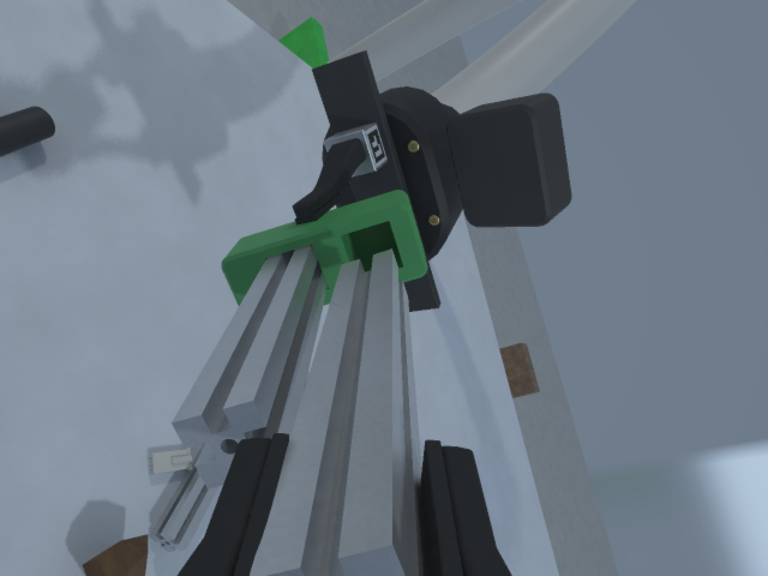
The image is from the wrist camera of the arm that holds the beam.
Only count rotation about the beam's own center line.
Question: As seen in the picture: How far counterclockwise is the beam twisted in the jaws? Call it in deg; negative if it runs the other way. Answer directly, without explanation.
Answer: +22

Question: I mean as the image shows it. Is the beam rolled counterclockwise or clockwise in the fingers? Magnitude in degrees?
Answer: counterclockwise, 22°

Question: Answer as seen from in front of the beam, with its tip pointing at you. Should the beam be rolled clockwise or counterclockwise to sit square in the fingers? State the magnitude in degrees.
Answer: counterclockwise, 22°
